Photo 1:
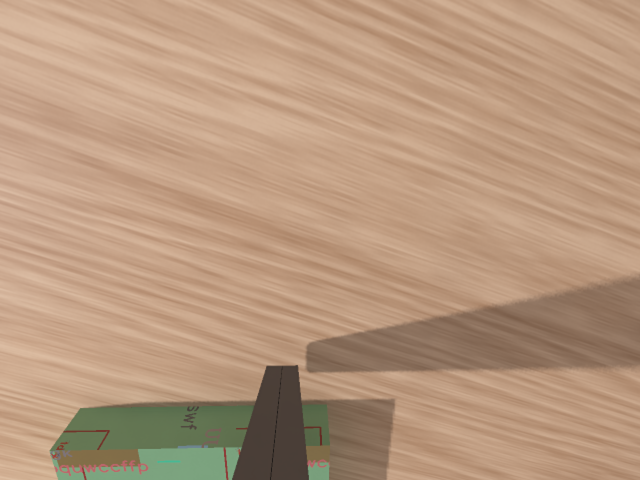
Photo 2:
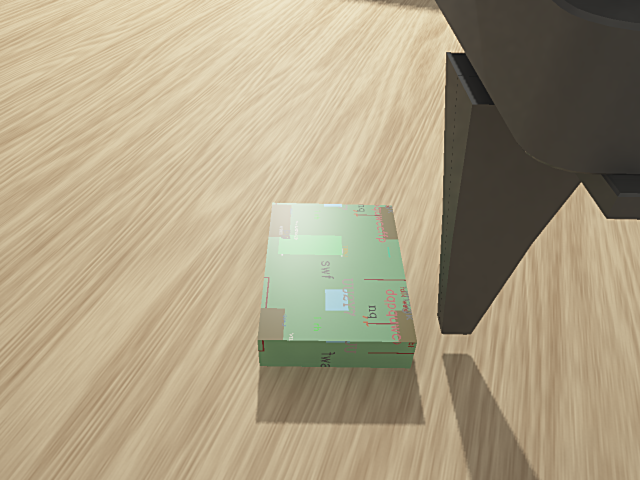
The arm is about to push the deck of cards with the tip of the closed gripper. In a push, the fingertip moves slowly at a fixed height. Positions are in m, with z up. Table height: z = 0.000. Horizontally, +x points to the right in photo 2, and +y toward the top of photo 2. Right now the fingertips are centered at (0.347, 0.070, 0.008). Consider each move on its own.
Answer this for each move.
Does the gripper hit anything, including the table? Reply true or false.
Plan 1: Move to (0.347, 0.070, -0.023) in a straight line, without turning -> true
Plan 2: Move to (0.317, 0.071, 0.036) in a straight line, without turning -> false
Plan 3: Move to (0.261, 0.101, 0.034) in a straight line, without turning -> true
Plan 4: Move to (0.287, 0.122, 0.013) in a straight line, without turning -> true
